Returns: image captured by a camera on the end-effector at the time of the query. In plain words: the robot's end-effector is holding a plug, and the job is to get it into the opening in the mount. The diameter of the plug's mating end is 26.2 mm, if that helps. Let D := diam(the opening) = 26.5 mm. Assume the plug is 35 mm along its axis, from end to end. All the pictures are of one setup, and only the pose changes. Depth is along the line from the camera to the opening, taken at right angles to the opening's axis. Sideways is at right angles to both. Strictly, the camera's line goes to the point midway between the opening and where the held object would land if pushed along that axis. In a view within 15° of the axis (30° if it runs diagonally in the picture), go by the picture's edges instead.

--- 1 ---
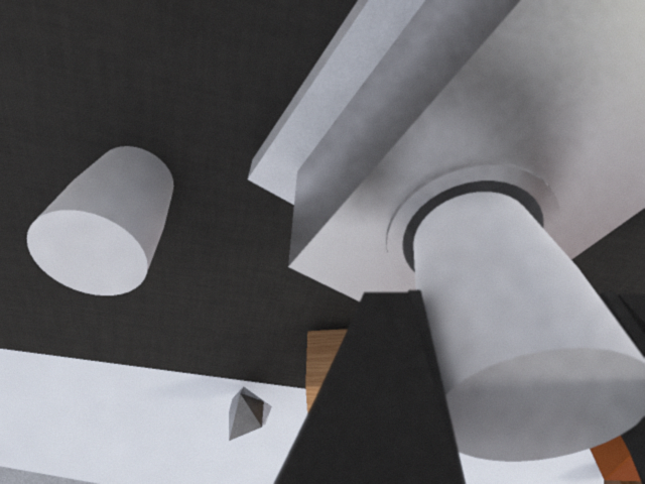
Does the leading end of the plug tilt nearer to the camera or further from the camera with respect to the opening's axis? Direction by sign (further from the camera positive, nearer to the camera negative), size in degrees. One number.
0
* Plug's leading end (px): (471, 239)
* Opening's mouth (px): (471, 239)

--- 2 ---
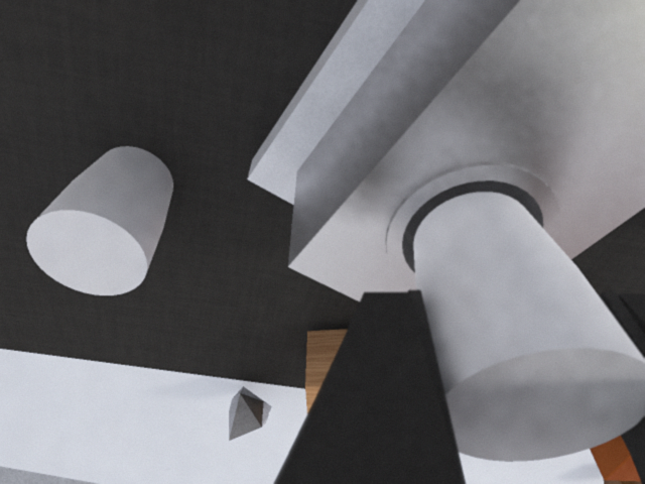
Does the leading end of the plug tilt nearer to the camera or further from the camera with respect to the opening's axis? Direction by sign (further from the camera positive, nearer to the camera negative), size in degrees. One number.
0
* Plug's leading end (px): (471, 239)
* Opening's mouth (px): (471, 239)

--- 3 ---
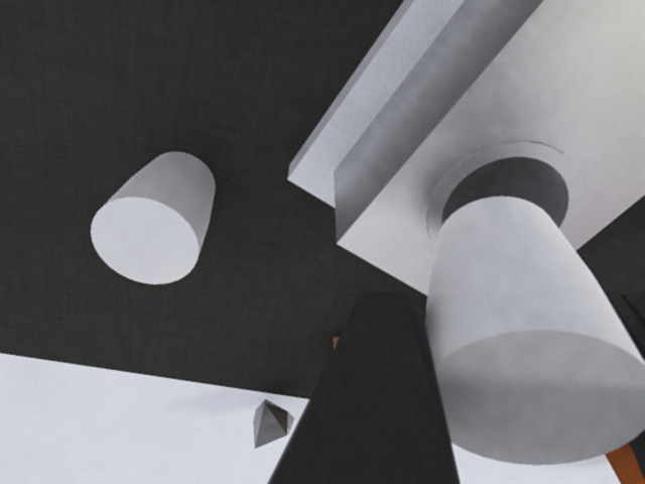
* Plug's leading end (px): (494, 246)
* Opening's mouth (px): (504, 214)

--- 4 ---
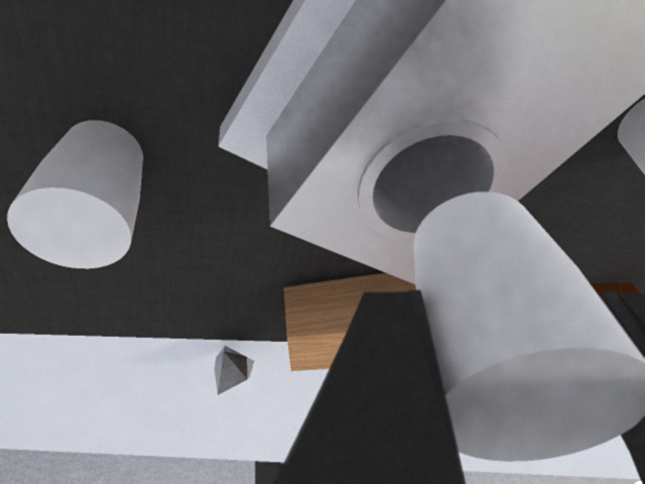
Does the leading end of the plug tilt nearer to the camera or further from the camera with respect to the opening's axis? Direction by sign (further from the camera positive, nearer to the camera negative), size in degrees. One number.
8
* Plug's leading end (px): (471, 239)
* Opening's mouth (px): (432, 188)

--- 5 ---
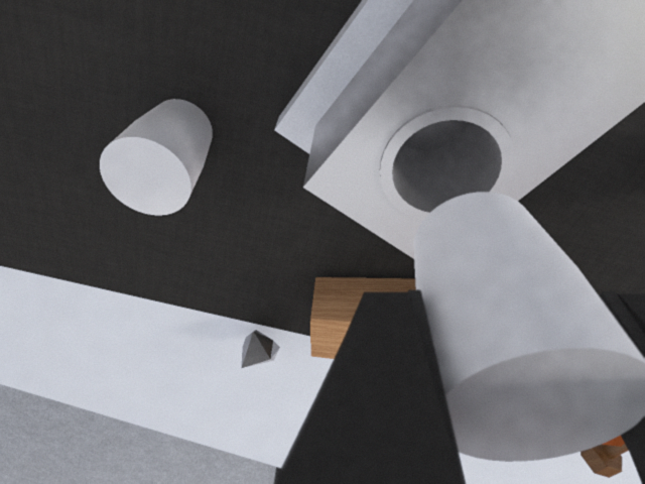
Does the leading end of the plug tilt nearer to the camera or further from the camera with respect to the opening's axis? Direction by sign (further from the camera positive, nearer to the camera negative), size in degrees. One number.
-2
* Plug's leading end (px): (471, 239)
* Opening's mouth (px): (445, 170)

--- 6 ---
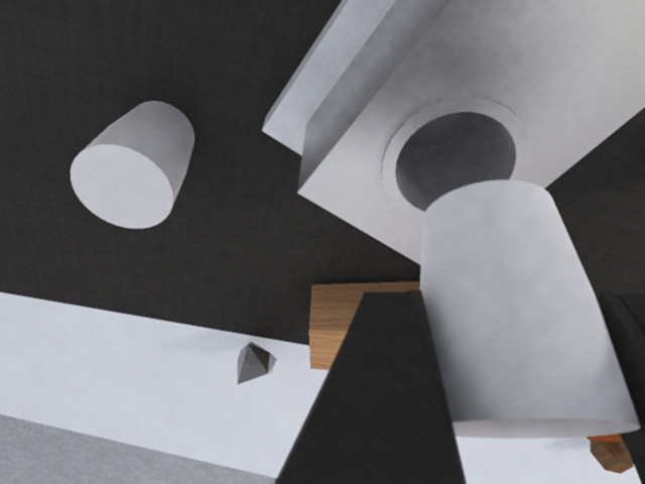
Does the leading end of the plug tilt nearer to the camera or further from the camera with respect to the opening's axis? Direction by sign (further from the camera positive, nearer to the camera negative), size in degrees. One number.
-19
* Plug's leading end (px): (485, 216)
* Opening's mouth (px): (454, 167)

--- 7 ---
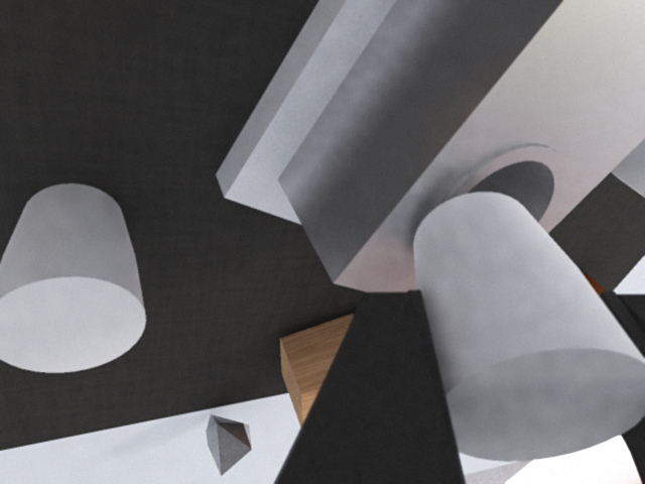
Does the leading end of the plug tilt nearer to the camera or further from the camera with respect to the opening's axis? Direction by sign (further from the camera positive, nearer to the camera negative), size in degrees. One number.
17
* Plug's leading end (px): (471, 239)
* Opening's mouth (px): (498, 217)

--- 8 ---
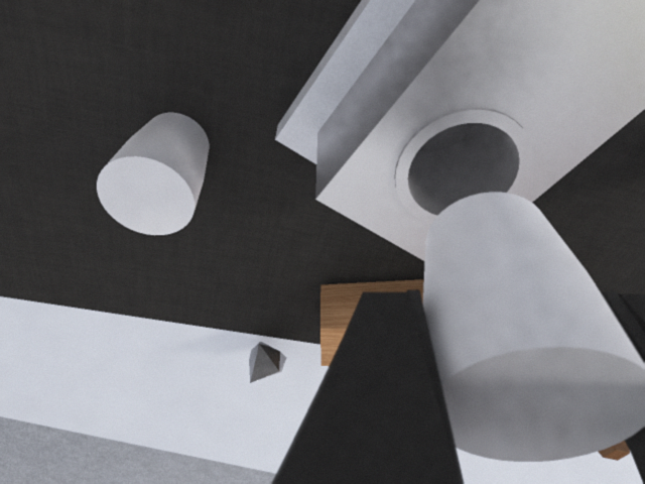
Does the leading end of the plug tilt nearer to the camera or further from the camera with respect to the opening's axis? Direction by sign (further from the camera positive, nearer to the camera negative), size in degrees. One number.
3
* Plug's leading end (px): (484, 240)
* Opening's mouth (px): (462, 173)
